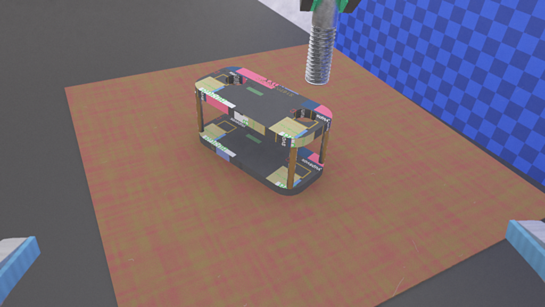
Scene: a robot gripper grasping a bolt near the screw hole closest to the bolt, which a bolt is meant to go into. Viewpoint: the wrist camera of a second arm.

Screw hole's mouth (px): [305, 115]
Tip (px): [316, 80]
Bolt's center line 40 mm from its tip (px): [324, 20]
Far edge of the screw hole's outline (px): [306, 109]
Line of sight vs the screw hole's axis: 57°
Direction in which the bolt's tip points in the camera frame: [-0.05, 0.78, 0.63]
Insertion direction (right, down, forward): [-0.05, 0.78, 0.63]
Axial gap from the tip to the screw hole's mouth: 26.9 mm
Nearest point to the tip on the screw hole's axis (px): [309, 81]
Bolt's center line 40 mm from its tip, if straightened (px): [324, 20]

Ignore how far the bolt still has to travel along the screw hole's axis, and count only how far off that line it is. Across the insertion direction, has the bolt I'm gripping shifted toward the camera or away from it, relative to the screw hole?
It has shifted away from the camera.

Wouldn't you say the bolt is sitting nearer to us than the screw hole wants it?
No
